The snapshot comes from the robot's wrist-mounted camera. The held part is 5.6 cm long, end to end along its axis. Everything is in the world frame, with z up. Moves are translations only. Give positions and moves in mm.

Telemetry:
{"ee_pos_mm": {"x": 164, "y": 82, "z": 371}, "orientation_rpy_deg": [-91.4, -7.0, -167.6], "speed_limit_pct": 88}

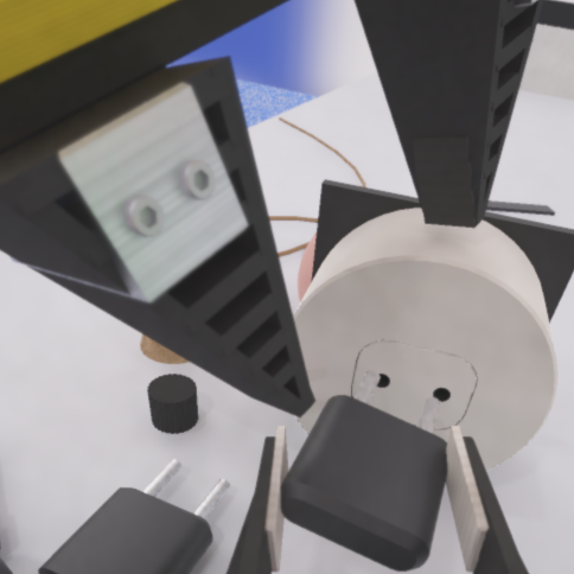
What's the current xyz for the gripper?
{"x": 164, "y": 82, "z": 371}
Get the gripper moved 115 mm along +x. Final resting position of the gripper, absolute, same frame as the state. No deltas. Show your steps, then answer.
Now at {"x": 164, "y": 82, "z": 371}
Move by {"x": 115, "y": 0, "z": 0}
x: 164 + 115 = 279
y: 82 + 0 = 82
z: 371 + 0 = 371
Final answer: {"x": 279, "y": 82, "z": 371}
